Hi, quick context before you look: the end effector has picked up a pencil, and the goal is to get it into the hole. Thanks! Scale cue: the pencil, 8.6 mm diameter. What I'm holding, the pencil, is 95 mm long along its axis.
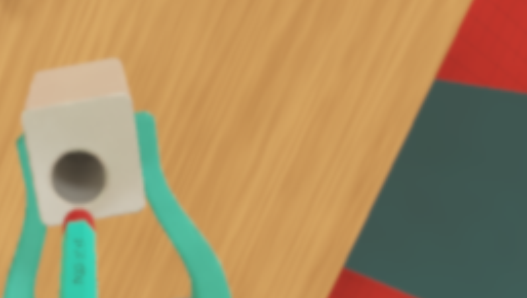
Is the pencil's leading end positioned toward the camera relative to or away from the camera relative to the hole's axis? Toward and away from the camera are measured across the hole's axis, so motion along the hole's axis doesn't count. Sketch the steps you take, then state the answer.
Leading end at [78, 222], hole at [78, 179]
Gap along the axis ≈ 11.3 mm
Pushed straight in, it lands at [78, 208]
Its miss has a component of 29.6 px away from the camera
Scale that way ≈ 3.45 px/mm
Offset = 29.6 / 3.45 = 8.6 mm
Final answer: Away
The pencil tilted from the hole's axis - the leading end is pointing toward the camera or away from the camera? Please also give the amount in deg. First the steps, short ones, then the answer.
Leading end at [78, 222]
30 mm back along its center line: [78, 265]
If it were straight, that would be at [78, 265]
The difference has a component of 0.0 px away from the camera
At about 3.91 px/mm, that's 0.0 / 3.91 = 0.0 mm
Its rear end leans asin(0.0 / 30) = 0° that way
Final answer: 0 degrees
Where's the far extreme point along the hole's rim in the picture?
[78, 205]
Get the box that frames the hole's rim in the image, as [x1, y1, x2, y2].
[50, 151, 106, 205]
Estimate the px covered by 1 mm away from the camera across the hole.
3.5
